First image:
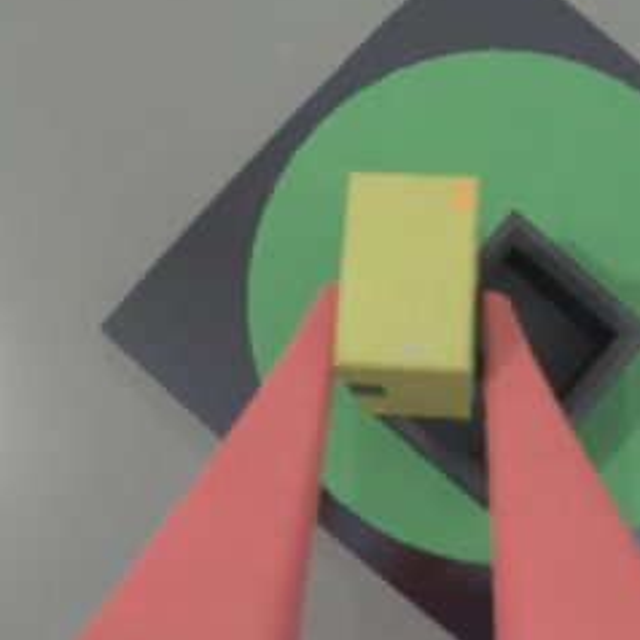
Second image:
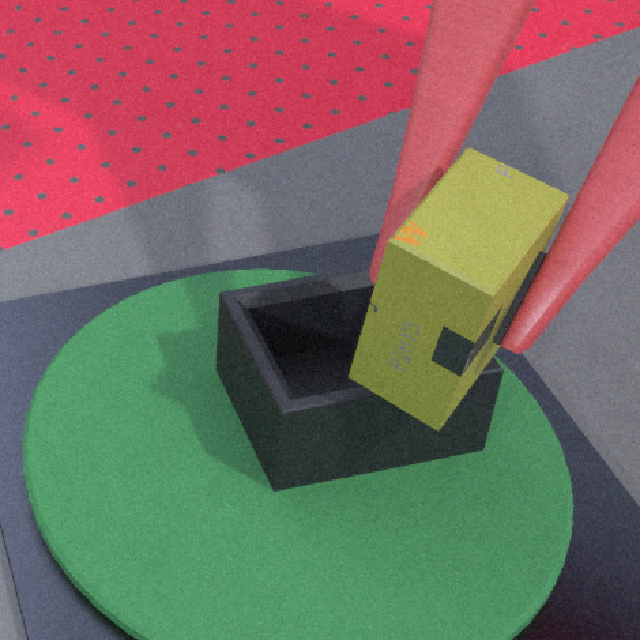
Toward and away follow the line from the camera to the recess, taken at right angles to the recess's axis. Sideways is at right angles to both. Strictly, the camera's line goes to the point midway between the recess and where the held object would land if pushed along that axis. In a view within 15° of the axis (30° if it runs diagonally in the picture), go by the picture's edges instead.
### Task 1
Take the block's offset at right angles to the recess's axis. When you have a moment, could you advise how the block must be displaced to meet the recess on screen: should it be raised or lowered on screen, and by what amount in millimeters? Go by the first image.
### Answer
Lowered, 3.1 mm

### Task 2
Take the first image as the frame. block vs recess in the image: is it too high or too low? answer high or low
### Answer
high

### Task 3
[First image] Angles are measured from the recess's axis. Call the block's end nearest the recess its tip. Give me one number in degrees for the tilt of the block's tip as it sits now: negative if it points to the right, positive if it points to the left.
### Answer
-7°

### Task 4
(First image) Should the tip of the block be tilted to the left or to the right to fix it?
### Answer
The tip should be tilted to the left.

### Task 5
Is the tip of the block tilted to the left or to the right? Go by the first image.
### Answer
The tip is tilted to the right.

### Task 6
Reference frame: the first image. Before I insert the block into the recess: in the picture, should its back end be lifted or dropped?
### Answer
Dropped

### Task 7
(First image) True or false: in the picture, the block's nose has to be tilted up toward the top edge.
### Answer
True

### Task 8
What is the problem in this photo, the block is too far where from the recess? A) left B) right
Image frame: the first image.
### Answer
A

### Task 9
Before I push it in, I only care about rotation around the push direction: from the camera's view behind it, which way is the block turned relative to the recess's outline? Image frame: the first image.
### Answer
Counterclockwise

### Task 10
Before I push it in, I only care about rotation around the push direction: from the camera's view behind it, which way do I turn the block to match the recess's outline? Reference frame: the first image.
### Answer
Clockwise
